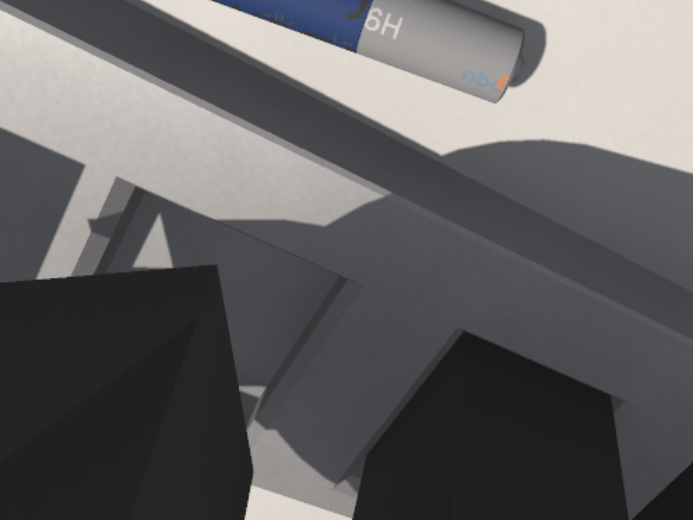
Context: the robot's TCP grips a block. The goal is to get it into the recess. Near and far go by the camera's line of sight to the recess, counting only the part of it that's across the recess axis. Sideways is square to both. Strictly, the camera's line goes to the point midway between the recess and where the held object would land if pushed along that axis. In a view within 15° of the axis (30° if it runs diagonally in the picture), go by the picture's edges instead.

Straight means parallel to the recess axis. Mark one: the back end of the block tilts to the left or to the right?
right

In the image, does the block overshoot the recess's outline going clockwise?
No.

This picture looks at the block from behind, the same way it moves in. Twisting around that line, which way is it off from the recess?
Counterclockwise.

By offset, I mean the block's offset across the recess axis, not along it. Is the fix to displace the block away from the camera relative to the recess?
Yes

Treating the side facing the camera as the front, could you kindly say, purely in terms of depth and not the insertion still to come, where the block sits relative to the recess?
In front of it

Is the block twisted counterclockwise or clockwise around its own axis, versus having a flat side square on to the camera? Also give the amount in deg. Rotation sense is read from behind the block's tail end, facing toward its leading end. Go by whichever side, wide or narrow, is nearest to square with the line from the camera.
counterclockwise, 26°

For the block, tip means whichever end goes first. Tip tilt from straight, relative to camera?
7° away from the camera.
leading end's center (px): (117, 389)
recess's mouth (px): (188, 335)
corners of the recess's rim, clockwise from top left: (127, 194), (344, 289), (237, 448), (40, 379)
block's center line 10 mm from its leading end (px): (85, 462)
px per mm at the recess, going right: 7.5
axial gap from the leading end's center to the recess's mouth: 13.1 mm
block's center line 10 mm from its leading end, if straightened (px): (68, 465)
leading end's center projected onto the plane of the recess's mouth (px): (168, 311)
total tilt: 10°
